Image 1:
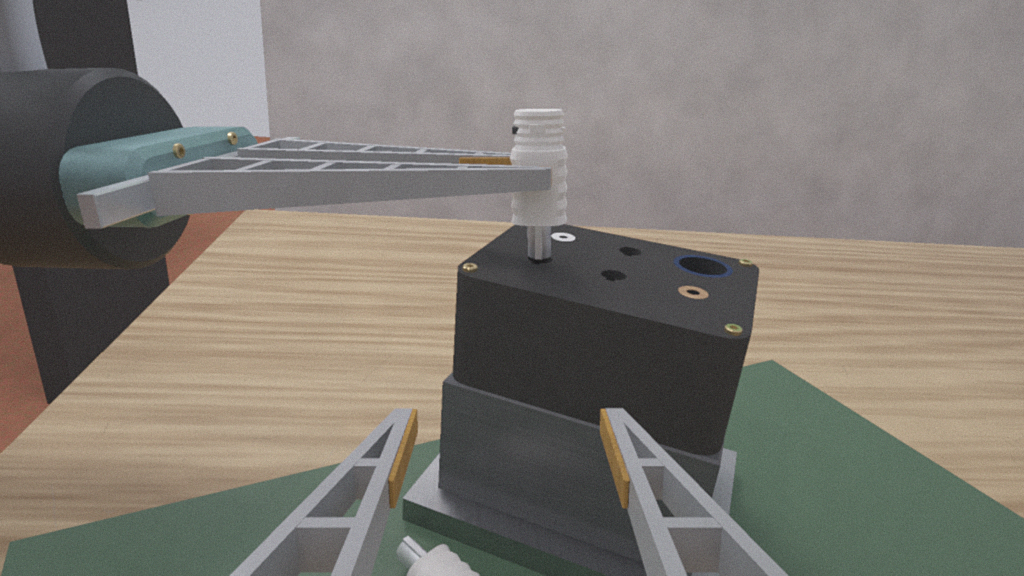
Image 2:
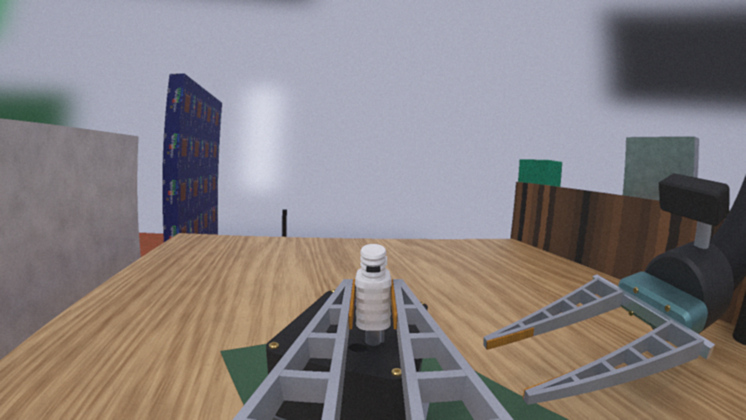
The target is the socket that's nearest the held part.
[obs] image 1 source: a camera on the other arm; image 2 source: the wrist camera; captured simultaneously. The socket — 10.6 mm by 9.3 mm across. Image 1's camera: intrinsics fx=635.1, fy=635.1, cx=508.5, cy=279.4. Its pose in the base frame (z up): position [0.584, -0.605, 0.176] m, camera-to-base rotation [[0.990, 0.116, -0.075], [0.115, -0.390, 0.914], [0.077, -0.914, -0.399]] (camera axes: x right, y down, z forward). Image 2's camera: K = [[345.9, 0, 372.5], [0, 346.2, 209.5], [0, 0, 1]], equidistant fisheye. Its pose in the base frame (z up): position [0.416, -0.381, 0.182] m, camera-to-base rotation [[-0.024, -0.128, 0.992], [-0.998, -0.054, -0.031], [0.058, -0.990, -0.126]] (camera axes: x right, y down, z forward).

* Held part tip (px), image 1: (539, 255)
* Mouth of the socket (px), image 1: (540, 258)
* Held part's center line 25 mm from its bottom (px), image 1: (539, 187)
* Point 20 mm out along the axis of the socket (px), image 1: (545, 207)
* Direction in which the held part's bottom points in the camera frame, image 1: [0.02, 0.94, 0.33]
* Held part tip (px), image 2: (373, 341)
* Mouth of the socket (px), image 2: (357, 347)
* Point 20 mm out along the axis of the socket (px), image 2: (359, 313)
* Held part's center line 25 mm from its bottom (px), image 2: (373, 299)
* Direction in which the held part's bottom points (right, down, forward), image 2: [0.00, 0.97, 0.23]
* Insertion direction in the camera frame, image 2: [-0.06, 0.99, 0.13]
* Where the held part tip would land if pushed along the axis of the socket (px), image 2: (372, 348)
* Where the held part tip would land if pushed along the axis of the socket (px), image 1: (538, 266)

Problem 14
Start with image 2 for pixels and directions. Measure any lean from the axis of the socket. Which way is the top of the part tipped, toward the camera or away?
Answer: toward

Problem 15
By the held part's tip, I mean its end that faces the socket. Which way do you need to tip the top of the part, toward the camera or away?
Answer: away

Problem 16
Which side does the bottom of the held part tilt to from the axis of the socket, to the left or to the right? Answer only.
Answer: Right

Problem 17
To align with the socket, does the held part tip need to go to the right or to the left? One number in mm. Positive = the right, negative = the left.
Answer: -8

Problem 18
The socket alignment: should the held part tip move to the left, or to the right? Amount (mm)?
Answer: 8 mm left

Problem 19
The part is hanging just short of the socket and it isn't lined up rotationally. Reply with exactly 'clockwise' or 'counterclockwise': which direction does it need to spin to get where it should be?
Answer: clockwise

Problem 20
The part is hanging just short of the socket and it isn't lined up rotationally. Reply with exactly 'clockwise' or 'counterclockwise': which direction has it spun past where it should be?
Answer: counterclockwise
